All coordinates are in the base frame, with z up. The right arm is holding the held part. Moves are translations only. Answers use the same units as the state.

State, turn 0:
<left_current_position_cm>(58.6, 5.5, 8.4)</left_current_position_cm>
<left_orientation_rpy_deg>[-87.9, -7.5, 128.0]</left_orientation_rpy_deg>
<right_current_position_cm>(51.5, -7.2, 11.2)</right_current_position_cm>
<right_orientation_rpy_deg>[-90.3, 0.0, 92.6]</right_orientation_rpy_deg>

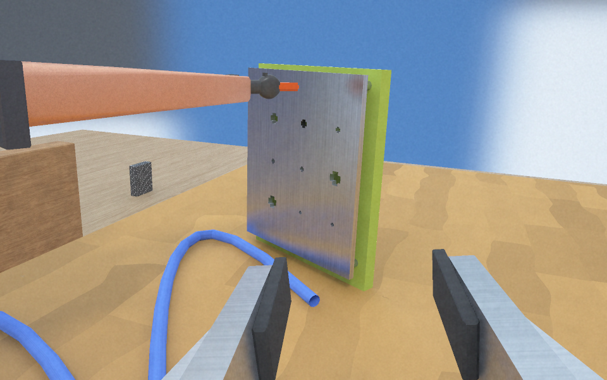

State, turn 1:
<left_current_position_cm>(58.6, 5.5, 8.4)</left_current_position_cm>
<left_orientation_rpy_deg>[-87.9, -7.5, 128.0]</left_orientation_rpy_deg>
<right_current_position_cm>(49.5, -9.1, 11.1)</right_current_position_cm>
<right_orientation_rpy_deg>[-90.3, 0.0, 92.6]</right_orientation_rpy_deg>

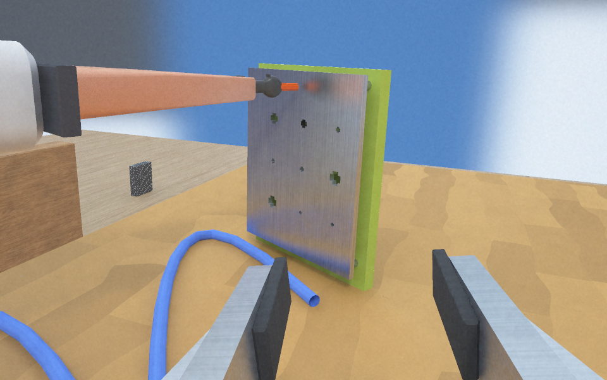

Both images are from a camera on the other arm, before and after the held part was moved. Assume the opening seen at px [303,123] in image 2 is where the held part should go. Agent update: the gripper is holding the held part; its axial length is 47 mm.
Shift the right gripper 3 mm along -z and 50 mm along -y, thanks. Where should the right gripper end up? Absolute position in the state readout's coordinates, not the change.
(49.5, -14.1, 10.8)
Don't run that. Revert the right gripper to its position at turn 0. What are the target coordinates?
(51.5, -7.2, 11.2)
